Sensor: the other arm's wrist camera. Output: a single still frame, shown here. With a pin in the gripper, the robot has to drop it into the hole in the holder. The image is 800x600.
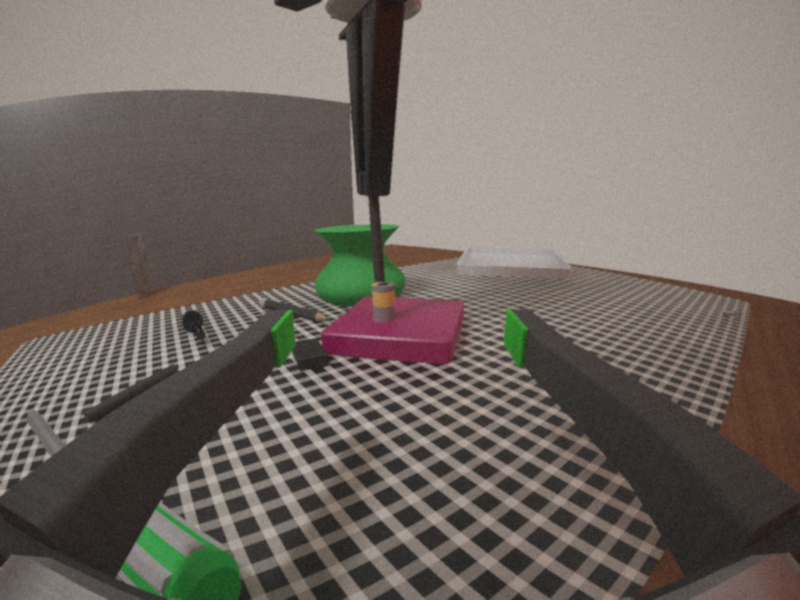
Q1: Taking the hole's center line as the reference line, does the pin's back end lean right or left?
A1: Left
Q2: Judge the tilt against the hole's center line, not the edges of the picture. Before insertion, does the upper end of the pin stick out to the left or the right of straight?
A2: left
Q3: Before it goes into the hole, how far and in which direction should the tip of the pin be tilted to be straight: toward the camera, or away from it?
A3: 6° away from the camera
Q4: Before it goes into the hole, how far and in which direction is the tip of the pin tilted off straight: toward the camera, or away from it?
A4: 6° toward the camera
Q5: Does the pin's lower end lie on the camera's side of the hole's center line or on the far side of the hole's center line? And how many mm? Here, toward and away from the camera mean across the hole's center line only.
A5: Unclear from this view: probably between 4.0 mm to the camera's side and 9.0 mm to the far side. I'd look again from closer, or from another side.
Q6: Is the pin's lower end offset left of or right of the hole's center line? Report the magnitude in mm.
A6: Left, 1.9 mm
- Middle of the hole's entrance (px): (382, 284)
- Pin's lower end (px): (379, 281)
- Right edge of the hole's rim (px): (388, 284)
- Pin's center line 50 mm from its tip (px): (374, 206)
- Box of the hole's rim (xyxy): [377, 283, 388, 285]
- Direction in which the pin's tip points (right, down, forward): [0.07, 0.98, 0.18]
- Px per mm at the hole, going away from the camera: 0.3
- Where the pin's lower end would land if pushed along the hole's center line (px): (380, 285)
